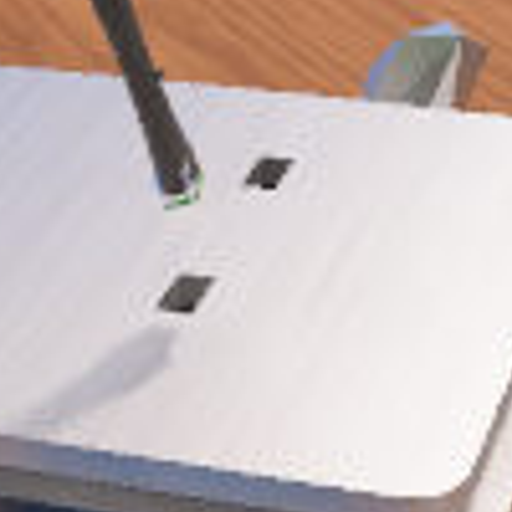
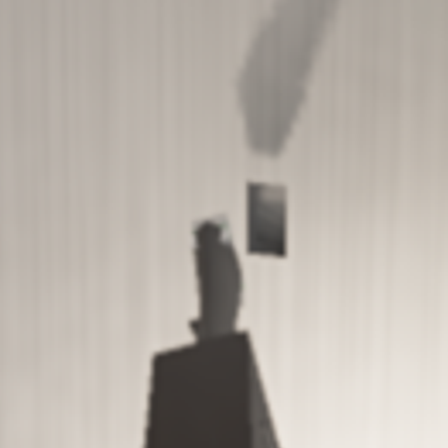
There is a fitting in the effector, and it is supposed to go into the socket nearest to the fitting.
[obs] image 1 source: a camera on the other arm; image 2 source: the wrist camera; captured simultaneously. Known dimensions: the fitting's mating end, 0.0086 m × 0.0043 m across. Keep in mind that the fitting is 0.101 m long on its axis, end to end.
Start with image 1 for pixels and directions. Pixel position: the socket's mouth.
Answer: [185, 293]

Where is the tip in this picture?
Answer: [194, 217]

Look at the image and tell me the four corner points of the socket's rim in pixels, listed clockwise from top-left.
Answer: [178, 273], [216, 277], [192, 314], [153, 309]

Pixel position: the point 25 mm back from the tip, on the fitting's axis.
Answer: [130, 49]

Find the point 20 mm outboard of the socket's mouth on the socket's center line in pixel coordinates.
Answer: [175, 163]

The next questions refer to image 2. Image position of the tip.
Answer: [218, 248]

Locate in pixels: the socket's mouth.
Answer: [266, 220]

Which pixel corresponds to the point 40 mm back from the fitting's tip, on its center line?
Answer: [217, 407]

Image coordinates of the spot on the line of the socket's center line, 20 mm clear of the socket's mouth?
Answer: [221, 281]

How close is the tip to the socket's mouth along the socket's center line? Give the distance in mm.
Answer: 12.8 mm

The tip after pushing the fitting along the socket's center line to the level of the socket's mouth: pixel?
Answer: [247, 211]

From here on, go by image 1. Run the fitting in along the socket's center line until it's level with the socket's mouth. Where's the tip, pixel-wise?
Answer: [200, 299]

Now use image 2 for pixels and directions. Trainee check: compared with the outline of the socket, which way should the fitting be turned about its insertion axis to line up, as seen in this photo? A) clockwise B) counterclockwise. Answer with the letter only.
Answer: A

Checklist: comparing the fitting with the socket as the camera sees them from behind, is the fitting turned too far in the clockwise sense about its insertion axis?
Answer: No

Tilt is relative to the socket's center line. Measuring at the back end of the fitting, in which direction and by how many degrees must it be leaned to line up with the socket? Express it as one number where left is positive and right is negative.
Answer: +17°

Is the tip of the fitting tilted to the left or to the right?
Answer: The tip is tilted to the left.

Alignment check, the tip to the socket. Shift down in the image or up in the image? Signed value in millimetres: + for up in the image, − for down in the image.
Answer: -0.9

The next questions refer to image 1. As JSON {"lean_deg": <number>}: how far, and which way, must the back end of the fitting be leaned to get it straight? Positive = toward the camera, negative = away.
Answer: {"lean_deg": 6}

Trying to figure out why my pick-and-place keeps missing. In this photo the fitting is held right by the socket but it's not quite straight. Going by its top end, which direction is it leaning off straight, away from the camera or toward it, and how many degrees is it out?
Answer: Away from the camera, 6°

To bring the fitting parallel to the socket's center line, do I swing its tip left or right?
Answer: Left

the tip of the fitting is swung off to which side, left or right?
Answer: right
